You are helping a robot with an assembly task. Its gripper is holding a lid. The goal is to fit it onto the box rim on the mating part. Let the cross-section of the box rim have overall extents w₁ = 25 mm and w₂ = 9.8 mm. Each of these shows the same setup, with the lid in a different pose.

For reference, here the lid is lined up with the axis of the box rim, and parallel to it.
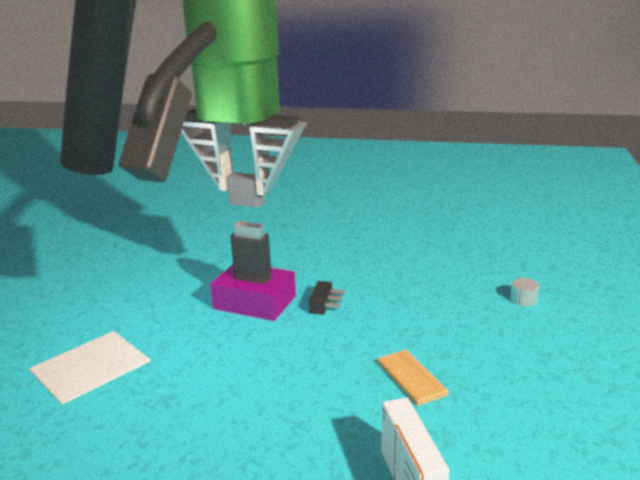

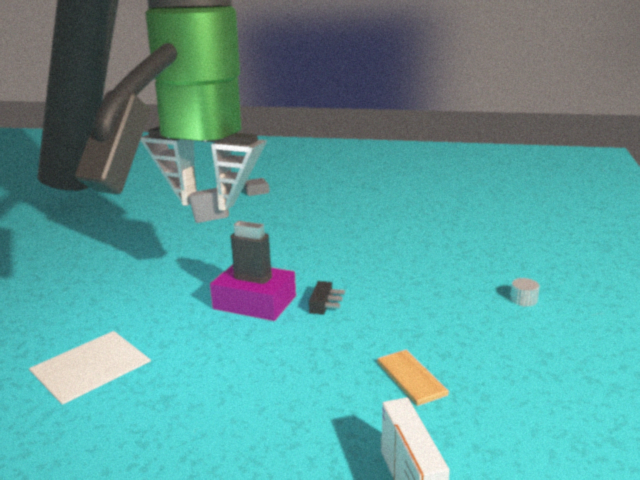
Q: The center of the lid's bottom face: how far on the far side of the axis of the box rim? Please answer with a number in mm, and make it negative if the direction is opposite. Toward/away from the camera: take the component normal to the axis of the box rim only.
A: 13.4
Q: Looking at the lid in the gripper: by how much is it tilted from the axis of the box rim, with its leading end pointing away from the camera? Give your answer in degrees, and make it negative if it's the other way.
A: -5
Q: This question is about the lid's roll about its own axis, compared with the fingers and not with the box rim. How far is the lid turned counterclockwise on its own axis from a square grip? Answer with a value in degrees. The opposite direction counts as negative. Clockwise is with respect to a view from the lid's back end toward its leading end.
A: 26
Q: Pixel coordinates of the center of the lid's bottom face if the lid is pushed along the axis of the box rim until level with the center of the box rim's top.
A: (212, 221)
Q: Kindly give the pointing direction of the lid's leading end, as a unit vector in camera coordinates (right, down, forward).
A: [0.17, 0.92, 0.36]
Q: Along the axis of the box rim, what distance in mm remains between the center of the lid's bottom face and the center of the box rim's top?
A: 3.8 mm

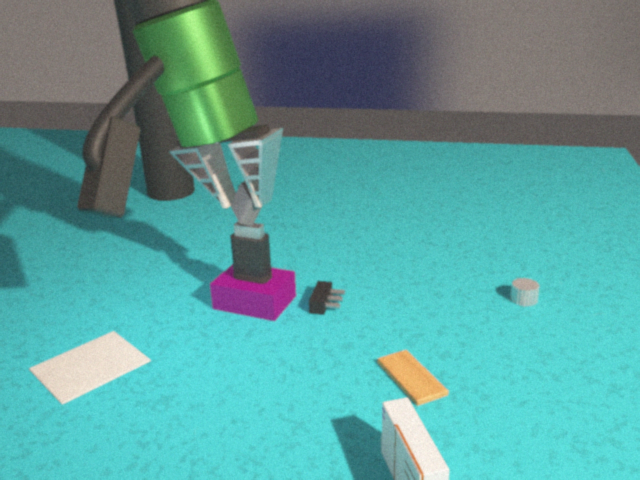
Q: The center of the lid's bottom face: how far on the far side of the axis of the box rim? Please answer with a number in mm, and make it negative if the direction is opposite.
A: 3.1
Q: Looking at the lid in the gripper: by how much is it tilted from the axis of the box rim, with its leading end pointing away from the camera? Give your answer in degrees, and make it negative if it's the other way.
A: 7
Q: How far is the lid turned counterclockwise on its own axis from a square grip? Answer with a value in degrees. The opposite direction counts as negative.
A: -19
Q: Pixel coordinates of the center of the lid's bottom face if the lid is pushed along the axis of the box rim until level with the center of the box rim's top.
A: (242, 223)
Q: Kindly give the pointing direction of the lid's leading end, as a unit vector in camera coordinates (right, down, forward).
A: [-0.44, 0.80, 0.41]
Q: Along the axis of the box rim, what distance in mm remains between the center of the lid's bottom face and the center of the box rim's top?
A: 7.8 mm

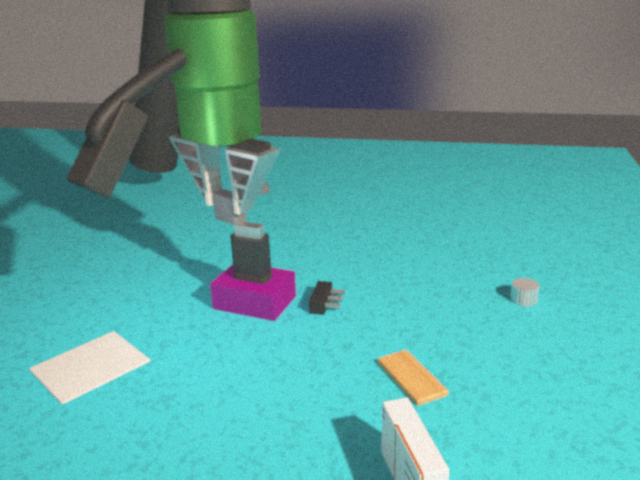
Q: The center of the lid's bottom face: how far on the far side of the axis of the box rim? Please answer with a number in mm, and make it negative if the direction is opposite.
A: 12.6
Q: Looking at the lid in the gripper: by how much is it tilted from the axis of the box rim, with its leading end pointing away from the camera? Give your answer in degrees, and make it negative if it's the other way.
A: -1
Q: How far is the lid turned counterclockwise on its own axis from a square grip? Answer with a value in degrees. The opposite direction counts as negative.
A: -3
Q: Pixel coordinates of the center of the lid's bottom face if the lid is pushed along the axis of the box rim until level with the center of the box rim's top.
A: (230, 220)
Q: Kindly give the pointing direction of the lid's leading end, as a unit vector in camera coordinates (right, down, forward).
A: [0.05, 0.91, 0.40]
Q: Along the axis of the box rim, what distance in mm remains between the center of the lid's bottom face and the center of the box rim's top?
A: 0.6 mm

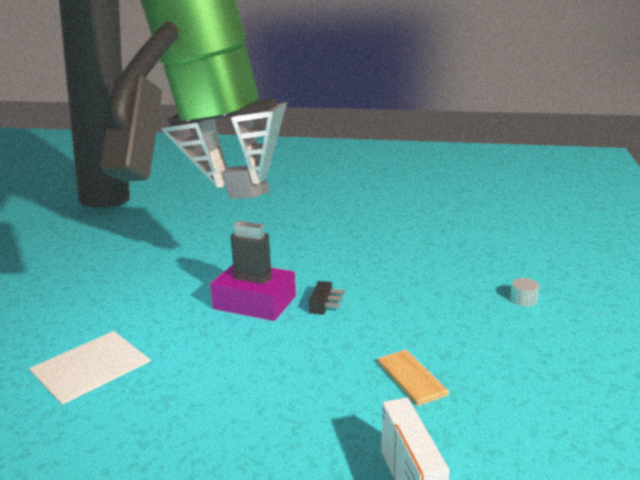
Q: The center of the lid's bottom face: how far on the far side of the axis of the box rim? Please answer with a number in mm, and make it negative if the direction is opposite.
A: 6.2
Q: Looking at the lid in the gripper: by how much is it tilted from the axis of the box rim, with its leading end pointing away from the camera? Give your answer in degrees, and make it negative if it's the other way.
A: -3
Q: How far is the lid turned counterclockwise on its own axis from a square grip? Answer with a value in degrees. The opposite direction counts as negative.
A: -6
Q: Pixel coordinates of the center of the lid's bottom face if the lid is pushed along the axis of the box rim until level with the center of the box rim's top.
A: (248, 221)
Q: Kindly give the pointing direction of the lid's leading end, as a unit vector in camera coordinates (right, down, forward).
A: [0.22, 0.90, 0.38]
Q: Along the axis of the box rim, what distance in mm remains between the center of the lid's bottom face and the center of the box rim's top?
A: 24.4 mm

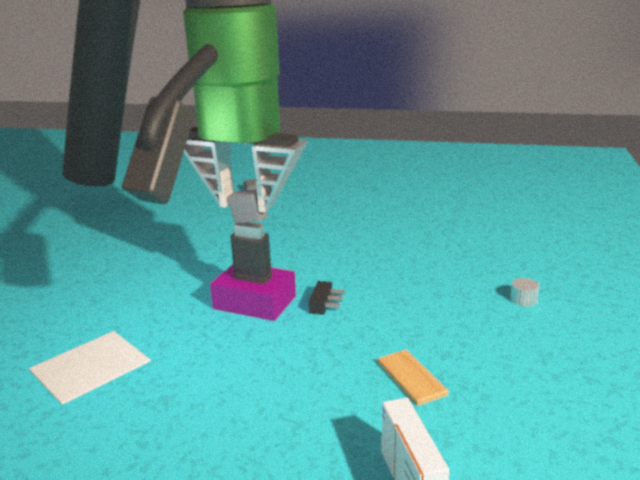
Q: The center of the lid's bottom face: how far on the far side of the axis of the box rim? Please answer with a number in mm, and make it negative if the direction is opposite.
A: -1.6
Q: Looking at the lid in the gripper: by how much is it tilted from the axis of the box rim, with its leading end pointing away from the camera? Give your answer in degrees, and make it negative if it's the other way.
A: -6
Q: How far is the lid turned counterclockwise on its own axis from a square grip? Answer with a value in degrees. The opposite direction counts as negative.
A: -4
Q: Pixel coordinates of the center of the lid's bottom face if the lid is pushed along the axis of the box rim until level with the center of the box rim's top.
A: (251, 225)
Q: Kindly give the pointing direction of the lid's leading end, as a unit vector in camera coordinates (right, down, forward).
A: [0.23, 0.91, 0.33]
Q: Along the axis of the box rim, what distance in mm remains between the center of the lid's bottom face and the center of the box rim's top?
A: 5.3 mm

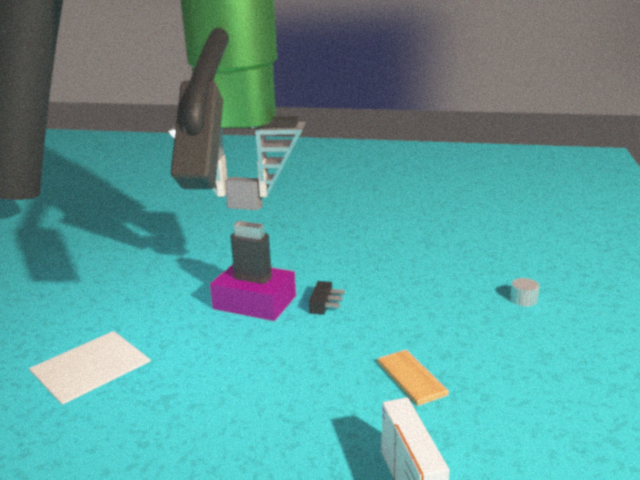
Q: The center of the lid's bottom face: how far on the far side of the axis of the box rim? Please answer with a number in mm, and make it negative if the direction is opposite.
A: 1.1
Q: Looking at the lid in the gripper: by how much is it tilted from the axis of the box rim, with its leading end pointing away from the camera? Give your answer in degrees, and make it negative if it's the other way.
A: -6
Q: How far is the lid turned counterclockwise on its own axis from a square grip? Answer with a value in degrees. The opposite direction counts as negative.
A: -11
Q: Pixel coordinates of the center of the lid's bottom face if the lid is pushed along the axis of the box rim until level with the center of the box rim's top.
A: (246, 224)
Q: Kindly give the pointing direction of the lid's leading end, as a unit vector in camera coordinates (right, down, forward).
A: [0.02, 0.95, 0.32]
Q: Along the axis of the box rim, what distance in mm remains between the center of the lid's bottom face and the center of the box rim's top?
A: 15.8 mm
